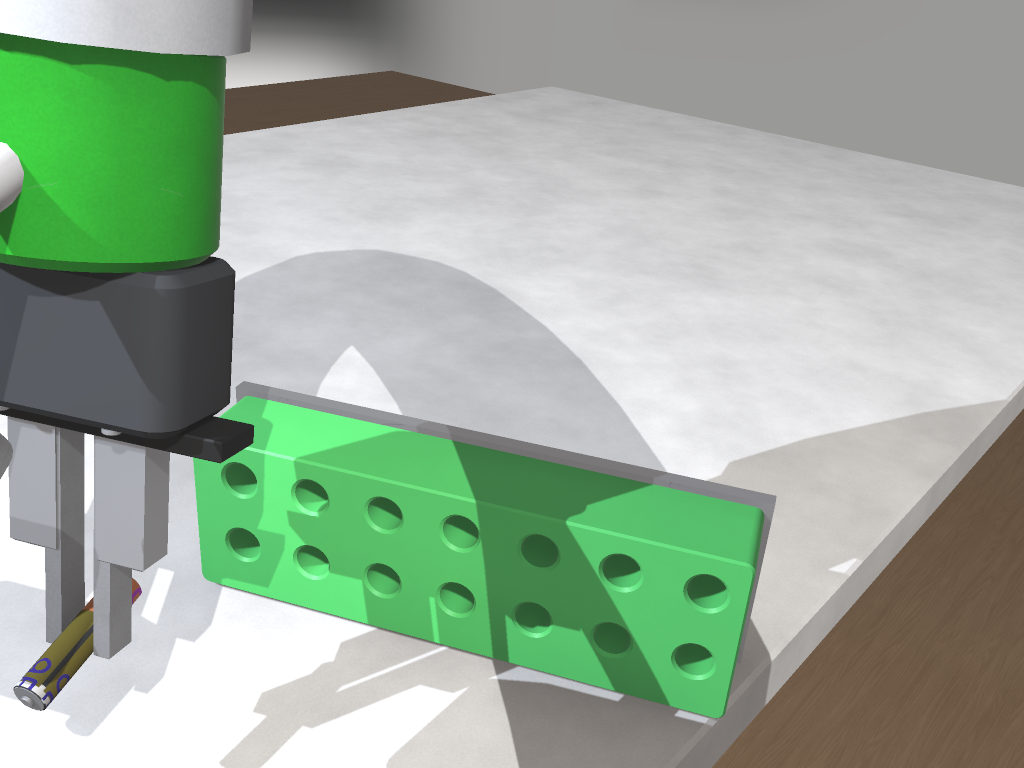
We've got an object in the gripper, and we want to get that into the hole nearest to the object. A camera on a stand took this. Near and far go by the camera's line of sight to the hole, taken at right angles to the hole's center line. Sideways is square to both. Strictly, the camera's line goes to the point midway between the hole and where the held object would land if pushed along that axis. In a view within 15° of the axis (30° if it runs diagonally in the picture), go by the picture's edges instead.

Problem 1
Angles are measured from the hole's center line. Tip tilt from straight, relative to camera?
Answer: 11° toward the camera.

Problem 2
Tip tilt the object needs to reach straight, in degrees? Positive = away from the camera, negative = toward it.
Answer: +11°

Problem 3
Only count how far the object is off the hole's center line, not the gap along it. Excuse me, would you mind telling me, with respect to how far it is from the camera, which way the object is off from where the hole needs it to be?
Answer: Too near the camera

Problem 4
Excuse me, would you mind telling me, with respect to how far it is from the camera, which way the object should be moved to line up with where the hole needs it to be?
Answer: Farther from the camera

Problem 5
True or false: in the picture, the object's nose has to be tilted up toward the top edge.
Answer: False

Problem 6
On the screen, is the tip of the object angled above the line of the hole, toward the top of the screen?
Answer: Yes
